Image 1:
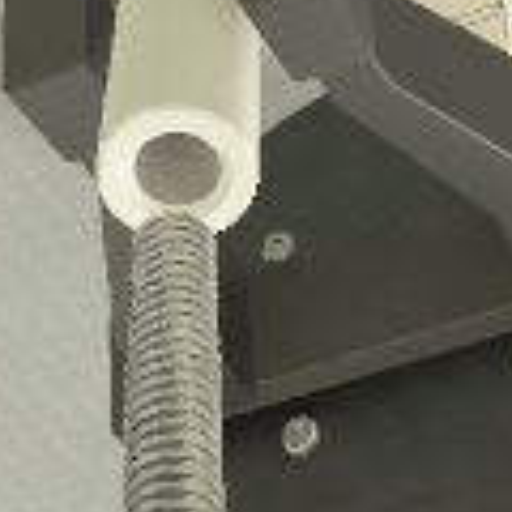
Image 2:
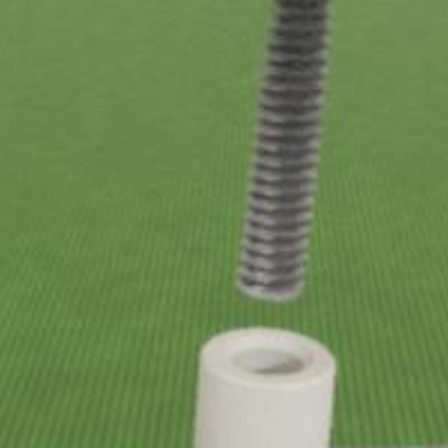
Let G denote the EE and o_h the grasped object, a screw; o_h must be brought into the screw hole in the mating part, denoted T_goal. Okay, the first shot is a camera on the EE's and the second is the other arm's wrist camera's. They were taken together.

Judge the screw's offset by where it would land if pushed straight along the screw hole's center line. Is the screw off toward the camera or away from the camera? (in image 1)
away from the camera
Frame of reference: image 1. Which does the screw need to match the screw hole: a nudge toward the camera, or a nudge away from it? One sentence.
It needs a nudge toward the camera.
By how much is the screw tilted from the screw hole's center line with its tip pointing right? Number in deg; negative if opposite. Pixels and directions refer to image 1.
-2.2
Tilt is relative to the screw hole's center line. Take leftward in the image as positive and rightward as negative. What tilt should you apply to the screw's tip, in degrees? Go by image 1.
-2.2°
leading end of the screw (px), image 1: (173, 243)
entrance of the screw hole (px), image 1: (176, 176)
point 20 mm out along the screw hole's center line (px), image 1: (166, 313)
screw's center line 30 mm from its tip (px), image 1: (172, 486)
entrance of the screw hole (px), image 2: (268, 354)
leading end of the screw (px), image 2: (269, 289)
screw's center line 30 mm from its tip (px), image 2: (299, 31)
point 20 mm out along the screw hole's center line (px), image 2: (280, 189)
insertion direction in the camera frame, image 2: [-0.07, 0.99, 0.13]
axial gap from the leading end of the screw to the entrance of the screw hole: 8.5 mm
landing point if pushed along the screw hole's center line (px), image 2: (264, 358)
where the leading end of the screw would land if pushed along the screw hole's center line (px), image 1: (177, 188)
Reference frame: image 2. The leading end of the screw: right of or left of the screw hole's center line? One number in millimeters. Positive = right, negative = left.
-0.5
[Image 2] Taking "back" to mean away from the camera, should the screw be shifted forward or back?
back
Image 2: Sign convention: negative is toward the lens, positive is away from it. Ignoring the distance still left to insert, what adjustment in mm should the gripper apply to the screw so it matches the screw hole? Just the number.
1.3
